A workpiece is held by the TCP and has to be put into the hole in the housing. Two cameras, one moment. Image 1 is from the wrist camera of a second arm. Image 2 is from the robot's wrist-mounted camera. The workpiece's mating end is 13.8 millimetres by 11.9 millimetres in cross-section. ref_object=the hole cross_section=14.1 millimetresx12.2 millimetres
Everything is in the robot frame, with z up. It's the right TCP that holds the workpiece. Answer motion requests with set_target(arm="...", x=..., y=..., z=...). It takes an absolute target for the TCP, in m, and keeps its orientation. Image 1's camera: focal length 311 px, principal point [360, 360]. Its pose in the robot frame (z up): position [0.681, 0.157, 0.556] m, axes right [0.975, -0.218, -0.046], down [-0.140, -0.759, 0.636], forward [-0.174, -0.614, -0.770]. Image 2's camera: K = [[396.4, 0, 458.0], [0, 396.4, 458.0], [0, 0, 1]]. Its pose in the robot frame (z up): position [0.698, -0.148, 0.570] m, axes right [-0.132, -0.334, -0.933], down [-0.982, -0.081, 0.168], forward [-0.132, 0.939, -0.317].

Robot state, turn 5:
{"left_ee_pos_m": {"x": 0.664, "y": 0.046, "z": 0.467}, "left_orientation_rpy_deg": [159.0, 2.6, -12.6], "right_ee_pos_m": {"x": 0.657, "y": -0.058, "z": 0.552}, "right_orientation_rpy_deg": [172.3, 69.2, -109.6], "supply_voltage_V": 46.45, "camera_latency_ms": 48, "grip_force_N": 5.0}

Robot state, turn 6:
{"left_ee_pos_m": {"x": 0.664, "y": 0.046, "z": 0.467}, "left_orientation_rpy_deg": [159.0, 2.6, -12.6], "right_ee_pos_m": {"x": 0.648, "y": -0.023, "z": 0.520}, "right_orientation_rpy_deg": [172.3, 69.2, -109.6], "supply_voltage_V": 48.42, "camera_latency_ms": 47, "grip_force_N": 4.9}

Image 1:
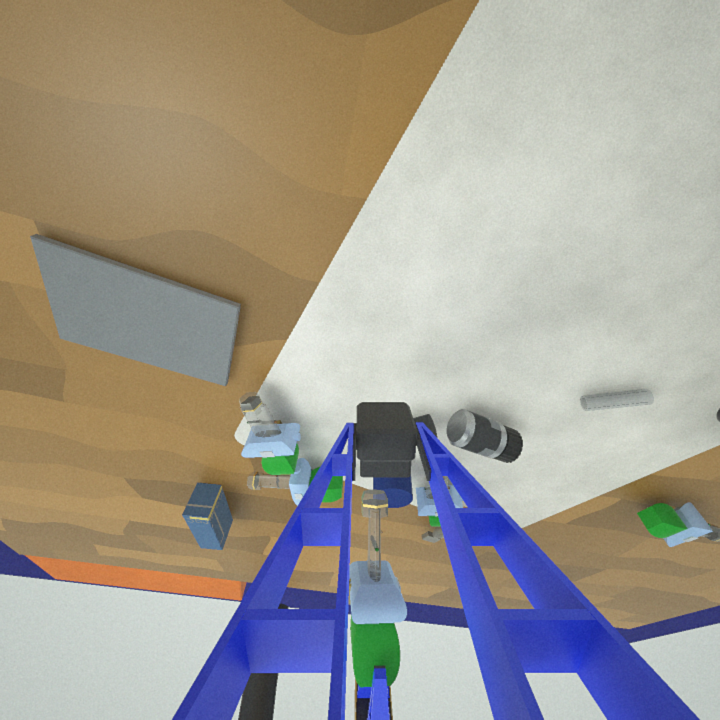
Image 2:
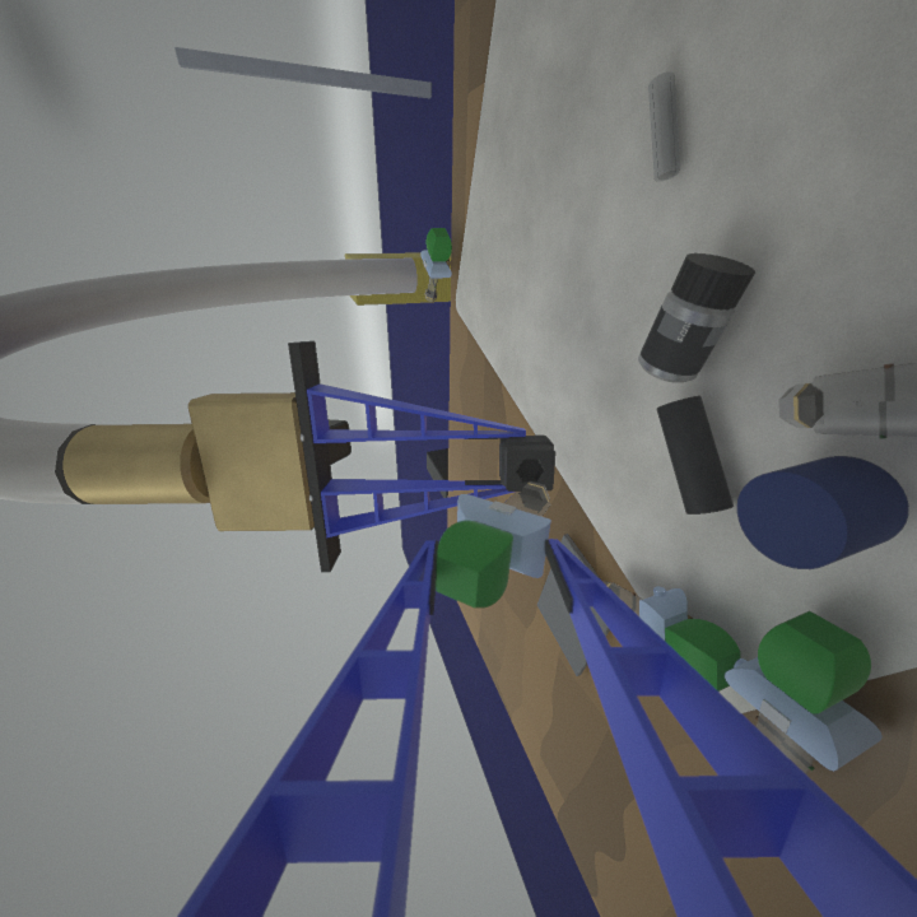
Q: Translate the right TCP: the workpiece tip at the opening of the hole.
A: set_target(arm="right", x=0.655, y=-0.007, z=0.513)
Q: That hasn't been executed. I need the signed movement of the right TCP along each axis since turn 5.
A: {"x": -0.009, "y": 0.035, "z": -0.032}
